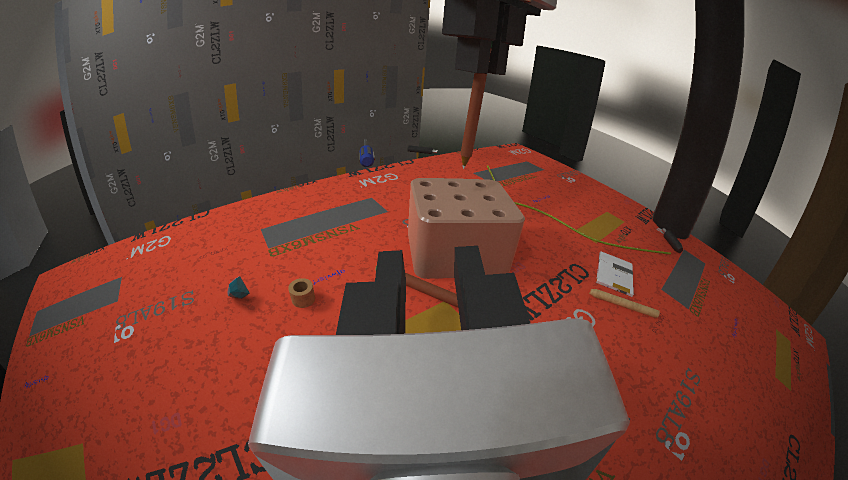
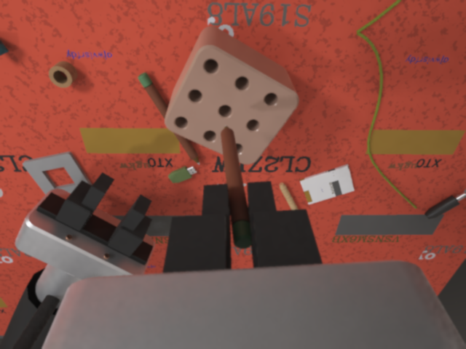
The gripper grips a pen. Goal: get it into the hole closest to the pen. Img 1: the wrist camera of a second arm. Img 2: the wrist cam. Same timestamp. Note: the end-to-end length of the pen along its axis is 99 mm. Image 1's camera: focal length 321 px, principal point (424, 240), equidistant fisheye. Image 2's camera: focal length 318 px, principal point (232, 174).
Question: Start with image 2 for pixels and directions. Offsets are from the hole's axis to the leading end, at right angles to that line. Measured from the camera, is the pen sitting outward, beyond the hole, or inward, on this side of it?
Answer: Inward
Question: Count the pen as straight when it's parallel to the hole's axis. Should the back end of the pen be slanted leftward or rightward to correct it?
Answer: It should be slanted leftward.
